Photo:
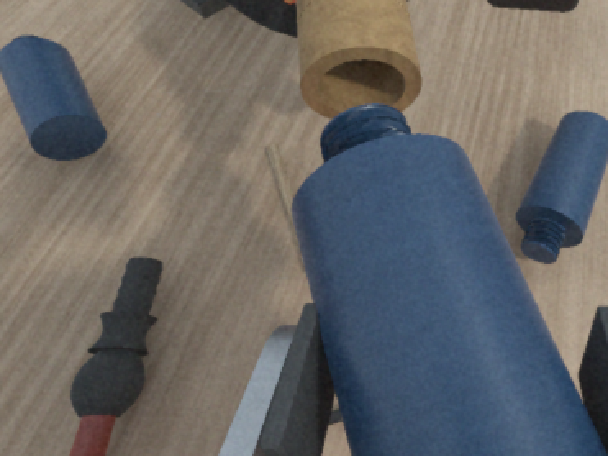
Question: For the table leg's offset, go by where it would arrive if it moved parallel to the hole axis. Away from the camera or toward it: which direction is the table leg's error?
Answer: Toward the camera.

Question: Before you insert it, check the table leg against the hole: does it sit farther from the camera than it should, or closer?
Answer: Closer

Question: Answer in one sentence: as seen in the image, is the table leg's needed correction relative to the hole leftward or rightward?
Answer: Its needed correction is rightward.

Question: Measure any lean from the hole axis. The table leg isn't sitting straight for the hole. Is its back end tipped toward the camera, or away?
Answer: Toward

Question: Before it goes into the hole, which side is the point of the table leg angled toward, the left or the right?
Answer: It's angled toward the left.

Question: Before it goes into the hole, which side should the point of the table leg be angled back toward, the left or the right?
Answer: It should be angled back toward the right.

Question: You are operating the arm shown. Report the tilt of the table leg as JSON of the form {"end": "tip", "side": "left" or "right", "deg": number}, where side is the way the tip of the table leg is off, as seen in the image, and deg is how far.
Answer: {"end": "tip", "side": "left", "deg": 10}
